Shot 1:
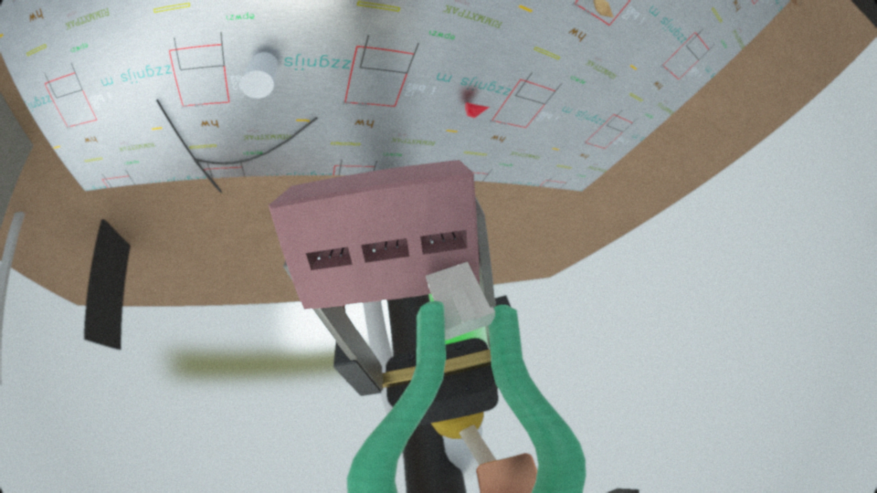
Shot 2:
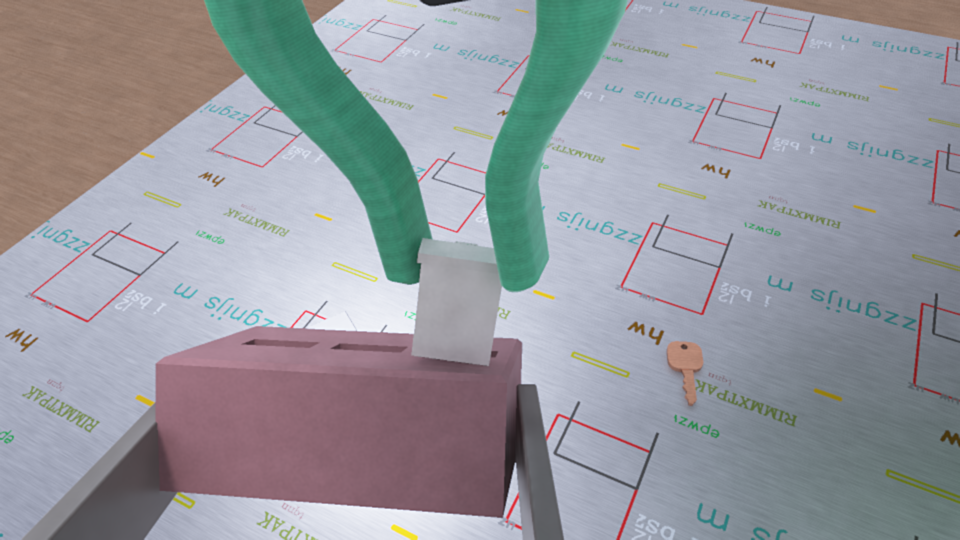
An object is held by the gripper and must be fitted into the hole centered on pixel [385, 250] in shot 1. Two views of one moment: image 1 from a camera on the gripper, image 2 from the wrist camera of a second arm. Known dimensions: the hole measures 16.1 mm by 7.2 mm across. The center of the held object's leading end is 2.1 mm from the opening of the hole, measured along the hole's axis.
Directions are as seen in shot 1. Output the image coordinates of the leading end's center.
(447, 274)

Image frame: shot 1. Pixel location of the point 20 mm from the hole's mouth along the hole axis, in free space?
(383, 280)

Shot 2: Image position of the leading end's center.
(451, 352)

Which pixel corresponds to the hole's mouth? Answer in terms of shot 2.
(369, 347)

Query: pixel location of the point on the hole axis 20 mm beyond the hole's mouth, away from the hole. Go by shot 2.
(370, 258)

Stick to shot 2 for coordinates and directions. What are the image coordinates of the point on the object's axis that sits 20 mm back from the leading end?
(463, 265)

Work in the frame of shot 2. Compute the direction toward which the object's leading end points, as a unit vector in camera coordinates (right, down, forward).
[-0.13, 0.89, 0.43]

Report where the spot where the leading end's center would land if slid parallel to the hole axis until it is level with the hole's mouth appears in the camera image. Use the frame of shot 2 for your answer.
(451, 363)

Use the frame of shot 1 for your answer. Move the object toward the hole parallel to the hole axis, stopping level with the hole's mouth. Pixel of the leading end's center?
(446, 271)

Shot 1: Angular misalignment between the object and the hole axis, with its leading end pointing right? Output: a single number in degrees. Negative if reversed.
-9

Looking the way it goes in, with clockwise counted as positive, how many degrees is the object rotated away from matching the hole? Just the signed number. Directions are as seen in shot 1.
-7

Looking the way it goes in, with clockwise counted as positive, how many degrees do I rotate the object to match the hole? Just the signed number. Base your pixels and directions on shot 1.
+7

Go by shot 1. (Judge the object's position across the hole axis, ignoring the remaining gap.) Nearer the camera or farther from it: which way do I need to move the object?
Nearer the camera.

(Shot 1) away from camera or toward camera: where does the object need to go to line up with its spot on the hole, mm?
toward camera, 11.2 mm

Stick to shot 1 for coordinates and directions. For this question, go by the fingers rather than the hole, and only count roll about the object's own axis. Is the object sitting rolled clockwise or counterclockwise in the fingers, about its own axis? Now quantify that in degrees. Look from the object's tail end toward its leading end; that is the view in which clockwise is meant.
Counterclockwise, 20°

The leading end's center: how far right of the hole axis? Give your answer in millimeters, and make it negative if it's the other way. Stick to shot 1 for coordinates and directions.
20.8

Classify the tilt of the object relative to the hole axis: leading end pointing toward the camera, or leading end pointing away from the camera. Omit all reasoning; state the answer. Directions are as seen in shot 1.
Toward
